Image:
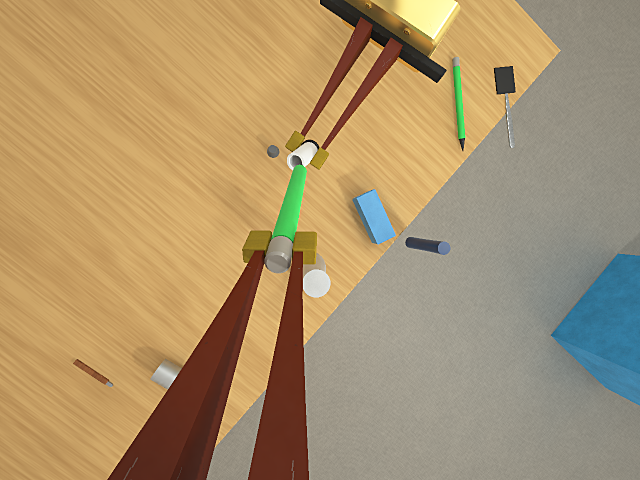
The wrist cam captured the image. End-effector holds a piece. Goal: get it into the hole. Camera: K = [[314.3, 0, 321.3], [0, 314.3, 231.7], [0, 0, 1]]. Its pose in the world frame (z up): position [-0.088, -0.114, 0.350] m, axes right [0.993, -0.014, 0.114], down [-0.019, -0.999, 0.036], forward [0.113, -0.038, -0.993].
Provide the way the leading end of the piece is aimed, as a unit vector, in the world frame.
[0.12, 0.42, -0.90]
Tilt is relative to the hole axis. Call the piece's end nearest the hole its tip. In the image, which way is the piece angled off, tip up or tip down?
Tip down
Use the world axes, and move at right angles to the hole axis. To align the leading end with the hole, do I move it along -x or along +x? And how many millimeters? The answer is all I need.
6 mm -x
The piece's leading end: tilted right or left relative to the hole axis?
Left
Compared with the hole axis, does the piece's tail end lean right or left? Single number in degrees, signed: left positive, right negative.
-18.6
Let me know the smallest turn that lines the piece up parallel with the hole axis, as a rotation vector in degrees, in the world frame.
[5, -17, -7]
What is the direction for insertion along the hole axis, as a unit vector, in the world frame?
[0.43, 0.46, -0.78]
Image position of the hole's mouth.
[295, 162]
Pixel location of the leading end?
[301, 164]
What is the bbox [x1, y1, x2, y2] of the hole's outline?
[289, 155, 301, 168]
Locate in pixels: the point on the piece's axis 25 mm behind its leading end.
[299, 174]
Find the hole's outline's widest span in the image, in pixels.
14
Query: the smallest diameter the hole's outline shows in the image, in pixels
11
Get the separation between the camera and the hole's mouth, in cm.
25.0 cm
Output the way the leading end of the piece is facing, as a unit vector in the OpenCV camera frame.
[0.01, -0.46, 0.89]
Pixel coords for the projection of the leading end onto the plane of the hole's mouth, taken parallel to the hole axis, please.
[303, 163]
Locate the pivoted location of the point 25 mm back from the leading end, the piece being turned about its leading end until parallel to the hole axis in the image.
[288, 176]
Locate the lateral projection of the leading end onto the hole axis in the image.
[293, 163]
